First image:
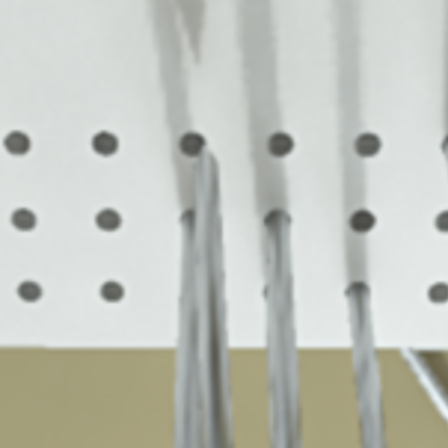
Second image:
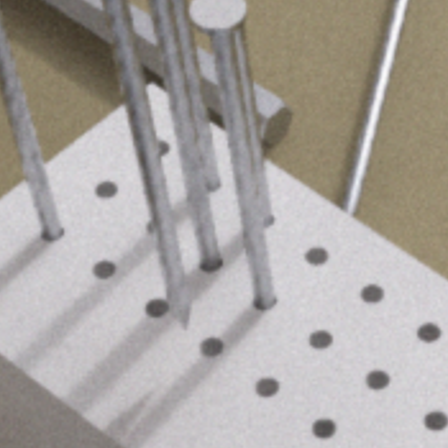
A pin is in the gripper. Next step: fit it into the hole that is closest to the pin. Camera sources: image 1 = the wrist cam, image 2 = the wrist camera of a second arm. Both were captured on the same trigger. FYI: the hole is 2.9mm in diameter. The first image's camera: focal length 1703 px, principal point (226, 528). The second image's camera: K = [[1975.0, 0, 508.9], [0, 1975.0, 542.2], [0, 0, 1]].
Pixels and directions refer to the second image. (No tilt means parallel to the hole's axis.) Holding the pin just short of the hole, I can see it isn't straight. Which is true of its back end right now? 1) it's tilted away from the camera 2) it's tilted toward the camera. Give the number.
1

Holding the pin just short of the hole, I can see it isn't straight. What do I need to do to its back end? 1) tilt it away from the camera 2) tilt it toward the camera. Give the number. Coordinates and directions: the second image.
2
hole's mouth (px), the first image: (192, 144)
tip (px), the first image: (205, 146)
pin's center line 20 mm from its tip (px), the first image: (210, 260)
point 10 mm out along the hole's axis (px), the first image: (191, 195)
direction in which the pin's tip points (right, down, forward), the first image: [-0.03, -0.68, 0.74]
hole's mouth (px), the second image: (211, 347)
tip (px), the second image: (185, 329)
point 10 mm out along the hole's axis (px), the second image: (200, 291)
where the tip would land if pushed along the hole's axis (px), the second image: (190, 352)
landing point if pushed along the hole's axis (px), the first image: (205, 125)
